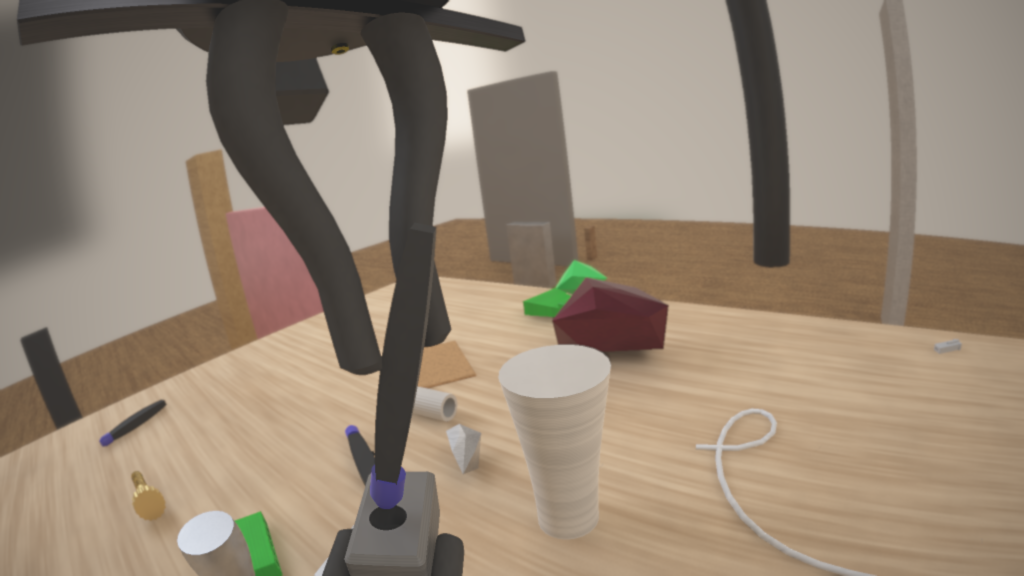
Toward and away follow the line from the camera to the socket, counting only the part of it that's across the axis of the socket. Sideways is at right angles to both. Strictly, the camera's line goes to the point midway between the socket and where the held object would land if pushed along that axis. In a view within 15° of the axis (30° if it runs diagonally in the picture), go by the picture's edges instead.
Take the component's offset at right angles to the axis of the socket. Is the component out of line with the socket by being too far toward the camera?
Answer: No
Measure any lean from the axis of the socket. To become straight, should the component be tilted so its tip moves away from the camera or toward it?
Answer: It should be tilted so its tip moves toward the camera.
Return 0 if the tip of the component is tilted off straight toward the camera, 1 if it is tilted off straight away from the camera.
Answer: 1
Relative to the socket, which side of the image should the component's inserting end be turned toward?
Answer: Right
